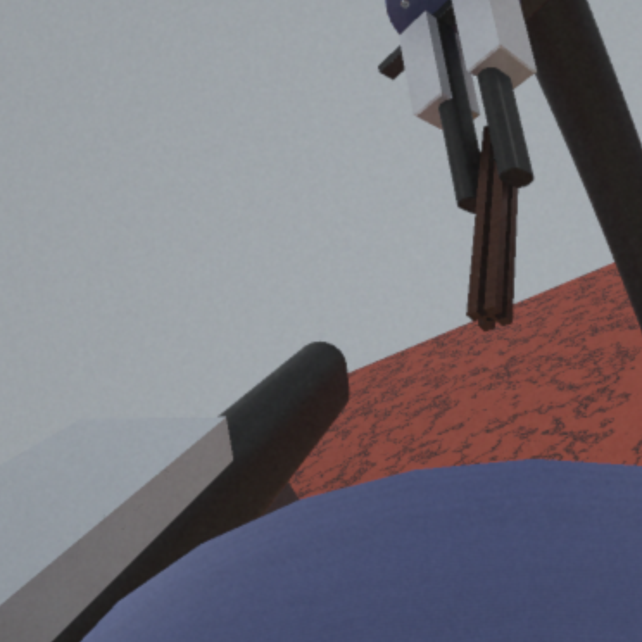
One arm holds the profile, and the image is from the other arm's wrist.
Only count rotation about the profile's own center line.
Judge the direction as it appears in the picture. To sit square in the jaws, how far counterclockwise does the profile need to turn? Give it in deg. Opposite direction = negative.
+11
